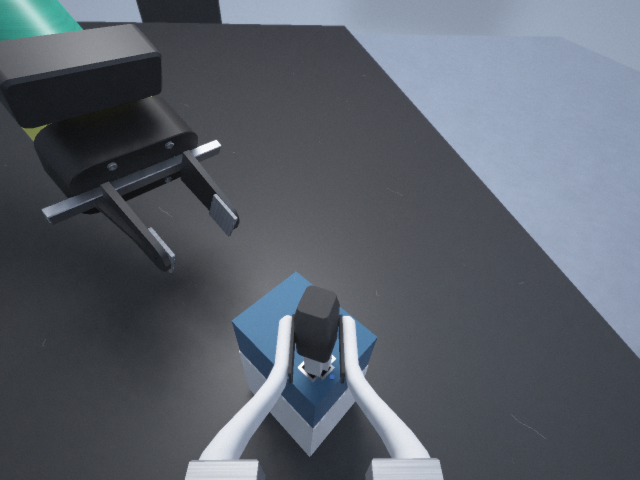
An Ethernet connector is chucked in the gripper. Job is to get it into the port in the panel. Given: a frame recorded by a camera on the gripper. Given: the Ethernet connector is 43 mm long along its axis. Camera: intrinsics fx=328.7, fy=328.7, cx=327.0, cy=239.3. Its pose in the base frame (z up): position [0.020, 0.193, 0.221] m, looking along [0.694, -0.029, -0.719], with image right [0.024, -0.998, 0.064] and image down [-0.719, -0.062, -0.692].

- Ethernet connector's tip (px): (317, 361)
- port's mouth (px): (317, 362)
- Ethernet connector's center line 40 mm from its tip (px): (317, 306)
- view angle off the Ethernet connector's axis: 25.5°
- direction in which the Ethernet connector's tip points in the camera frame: [-0.02, 0.72, 0.70]
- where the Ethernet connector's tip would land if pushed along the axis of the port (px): (317, 362)
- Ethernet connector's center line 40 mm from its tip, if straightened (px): (322, 310)
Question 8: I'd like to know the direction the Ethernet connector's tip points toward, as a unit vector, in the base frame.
[-0.03, -0.04, -1.00]
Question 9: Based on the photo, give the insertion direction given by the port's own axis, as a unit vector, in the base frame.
[0.00, 0.00, -1.00]
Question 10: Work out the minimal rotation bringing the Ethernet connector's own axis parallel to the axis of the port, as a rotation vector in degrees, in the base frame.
[3, -2, 0]
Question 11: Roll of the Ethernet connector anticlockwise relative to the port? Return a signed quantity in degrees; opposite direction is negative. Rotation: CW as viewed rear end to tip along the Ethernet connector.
23.3
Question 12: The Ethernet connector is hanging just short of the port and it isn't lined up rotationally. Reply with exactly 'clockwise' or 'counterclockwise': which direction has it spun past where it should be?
counterclockwise
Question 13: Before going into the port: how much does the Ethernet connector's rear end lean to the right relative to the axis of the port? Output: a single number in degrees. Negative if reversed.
-2.6
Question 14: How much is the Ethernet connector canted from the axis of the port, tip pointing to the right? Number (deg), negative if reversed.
2.6
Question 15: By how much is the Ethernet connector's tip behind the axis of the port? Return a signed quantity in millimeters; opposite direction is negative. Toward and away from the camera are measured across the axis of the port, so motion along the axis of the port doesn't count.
0
